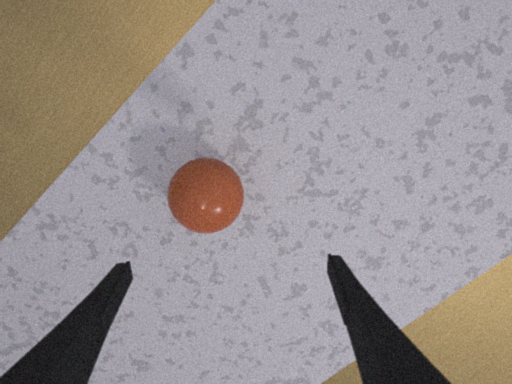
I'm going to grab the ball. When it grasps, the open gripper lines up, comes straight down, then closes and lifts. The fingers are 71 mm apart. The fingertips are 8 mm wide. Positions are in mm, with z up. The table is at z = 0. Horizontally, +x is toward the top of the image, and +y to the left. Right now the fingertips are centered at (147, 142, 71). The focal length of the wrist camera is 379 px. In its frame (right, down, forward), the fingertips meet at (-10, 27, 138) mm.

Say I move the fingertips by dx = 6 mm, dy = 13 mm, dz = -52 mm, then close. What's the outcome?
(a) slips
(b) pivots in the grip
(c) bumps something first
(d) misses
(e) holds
e

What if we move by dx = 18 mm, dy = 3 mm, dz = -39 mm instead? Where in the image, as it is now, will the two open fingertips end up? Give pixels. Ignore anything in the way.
(144, 182) and (305, 177)

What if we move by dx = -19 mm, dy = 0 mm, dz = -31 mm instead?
(156, 265) and (311, 259)
